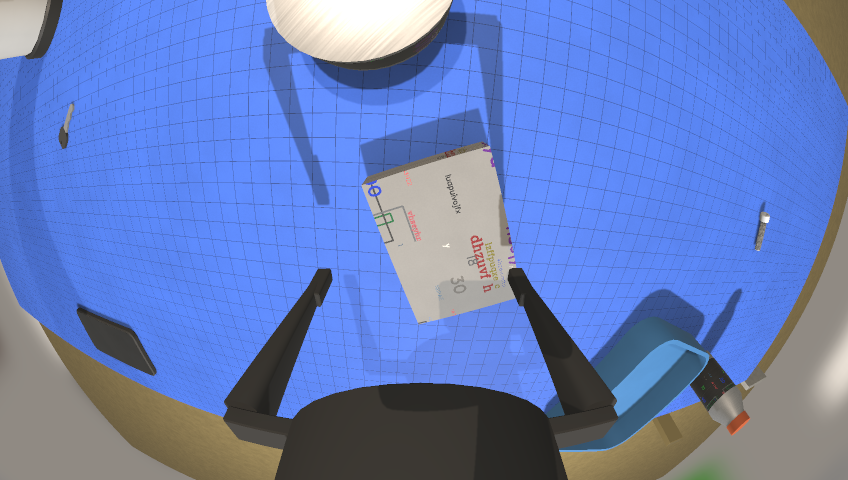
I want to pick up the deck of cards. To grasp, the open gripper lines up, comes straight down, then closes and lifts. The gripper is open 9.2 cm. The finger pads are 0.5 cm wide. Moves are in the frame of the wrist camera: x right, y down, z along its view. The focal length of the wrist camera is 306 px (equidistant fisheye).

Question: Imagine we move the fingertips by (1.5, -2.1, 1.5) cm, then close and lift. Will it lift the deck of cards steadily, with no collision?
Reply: Yes.

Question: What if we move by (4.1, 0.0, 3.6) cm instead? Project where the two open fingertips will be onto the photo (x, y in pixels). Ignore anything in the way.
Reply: (412, 268) and (551, 267)

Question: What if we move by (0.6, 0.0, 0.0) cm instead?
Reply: (343, 274) and (518, 274)

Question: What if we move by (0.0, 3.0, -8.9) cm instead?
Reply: (249, 414) and (584, 415)
